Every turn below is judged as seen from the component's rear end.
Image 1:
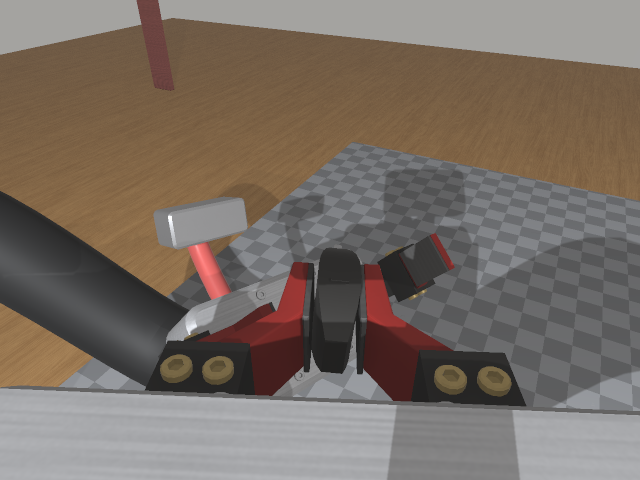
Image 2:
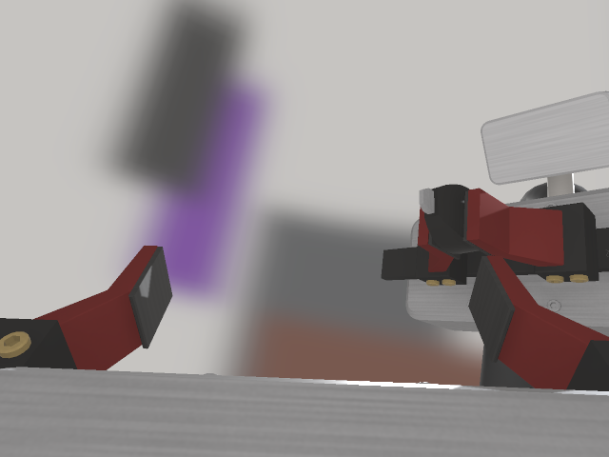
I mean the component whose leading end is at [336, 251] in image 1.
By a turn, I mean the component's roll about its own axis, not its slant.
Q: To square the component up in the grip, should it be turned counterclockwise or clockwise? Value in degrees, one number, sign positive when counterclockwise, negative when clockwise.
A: 4.9
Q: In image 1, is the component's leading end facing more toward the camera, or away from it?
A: away
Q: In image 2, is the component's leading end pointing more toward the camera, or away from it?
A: toward
